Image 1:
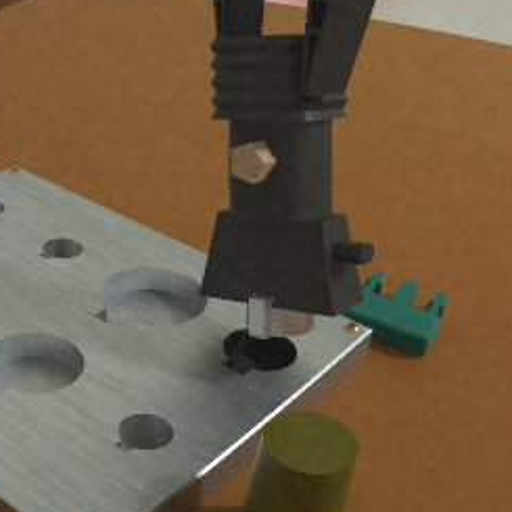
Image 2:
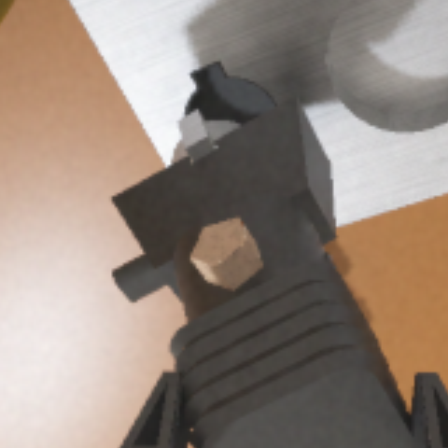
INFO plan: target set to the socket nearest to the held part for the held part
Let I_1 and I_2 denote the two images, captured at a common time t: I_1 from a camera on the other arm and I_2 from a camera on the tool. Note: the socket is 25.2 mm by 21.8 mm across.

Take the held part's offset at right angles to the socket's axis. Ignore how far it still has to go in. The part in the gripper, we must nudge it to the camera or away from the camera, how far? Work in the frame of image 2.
To the camera, 5 mm.
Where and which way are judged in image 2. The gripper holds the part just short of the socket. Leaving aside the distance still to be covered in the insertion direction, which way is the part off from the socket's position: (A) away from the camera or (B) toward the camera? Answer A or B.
A
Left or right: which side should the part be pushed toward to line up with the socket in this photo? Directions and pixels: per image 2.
right
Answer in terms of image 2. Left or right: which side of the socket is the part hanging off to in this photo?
left
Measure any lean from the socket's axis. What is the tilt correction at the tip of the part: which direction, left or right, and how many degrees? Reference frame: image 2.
Right, 18°
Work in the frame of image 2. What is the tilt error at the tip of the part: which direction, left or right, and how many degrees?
Left, 18°
